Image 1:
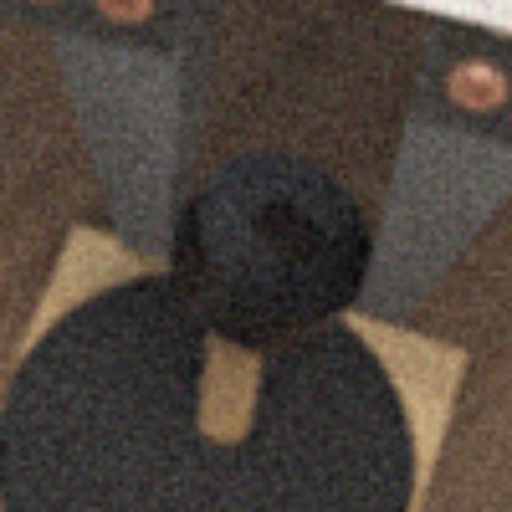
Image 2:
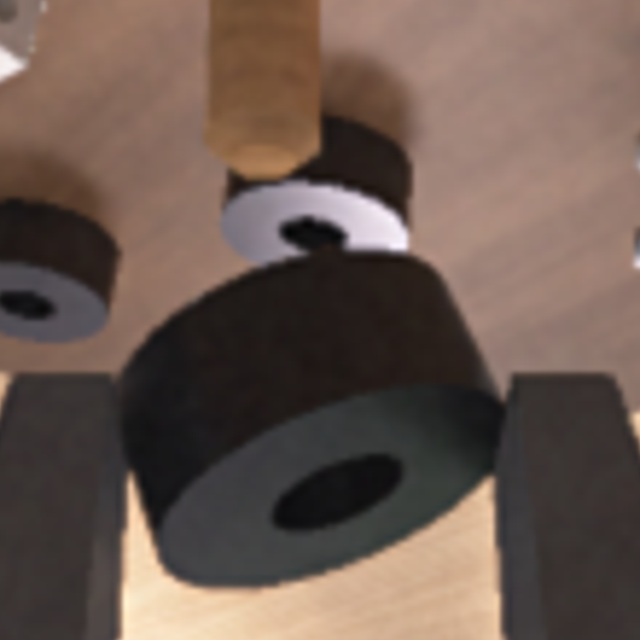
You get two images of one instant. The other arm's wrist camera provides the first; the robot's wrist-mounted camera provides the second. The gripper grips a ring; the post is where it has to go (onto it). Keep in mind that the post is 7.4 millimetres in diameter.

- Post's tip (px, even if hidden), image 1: [246, 277]
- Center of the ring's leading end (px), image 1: [253, 272]
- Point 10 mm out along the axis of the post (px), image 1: [253, 235]
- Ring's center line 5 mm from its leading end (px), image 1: [271, 252]
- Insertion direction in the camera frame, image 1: [-0.08, 0.43, 0.90]
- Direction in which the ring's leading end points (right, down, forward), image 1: [-0.42, 0.39, 0.82]
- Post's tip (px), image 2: [262, 161]
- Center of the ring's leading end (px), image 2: [282, 356]
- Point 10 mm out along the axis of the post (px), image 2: [260, 305]
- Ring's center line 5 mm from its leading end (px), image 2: [310, 424]
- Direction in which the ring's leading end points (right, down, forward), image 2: [-0.33, -0.73, 0.59]
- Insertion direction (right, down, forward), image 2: [0.00, -0.83, 0.56]
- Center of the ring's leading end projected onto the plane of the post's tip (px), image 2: [283, 206]
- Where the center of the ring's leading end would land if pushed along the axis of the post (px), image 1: [246, 316]
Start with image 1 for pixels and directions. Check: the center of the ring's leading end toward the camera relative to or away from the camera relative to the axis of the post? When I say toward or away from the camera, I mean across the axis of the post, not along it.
Toward
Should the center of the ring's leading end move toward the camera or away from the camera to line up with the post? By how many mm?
Away, 5.5 mm
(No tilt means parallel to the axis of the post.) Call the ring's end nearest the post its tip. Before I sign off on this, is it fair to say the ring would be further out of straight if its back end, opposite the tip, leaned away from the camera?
Yes
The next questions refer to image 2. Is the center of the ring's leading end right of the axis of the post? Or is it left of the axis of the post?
Right
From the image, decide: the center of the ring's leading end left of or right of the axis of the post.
Right
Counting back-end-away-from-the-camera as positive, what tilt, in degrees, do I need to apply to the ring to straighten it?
6 degrees
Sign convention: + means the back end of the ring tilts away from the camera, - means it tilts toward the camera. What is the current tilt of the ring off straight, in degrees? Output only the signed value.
-6
